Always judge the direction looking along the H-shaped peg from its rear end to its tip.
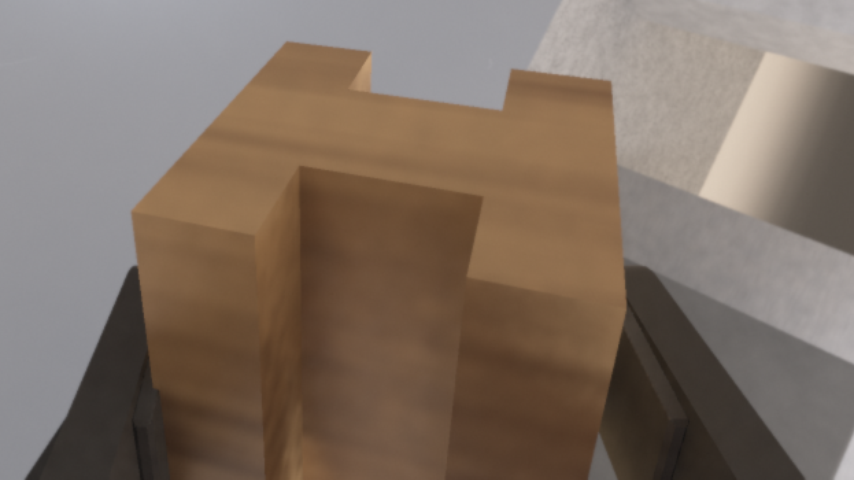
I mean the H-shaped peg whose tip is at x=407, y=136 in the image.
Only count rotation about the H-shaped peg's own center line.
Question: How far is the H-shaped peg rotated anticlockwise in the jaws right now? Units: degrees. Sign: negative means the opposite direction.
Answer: 18

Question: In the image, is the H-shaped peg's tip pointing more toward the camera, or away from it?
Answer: Toward
